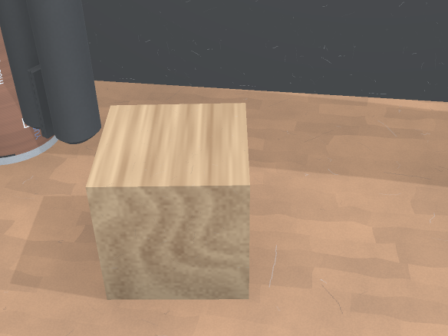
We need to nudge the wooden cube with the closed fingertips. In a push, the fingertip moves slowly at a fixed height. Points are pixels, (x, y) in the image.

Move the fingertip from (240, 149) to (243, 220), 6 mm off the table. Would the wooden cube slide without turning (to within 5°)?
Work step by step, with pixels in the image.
In the image, it goes mostly down.
The center of mass is at (177, 199). Projected to the push's height, it's at (181, 241).
The push's line passes right of the center of mass.
Pushing down, right of the center of mass, turns it clockwise.
Answer: No.
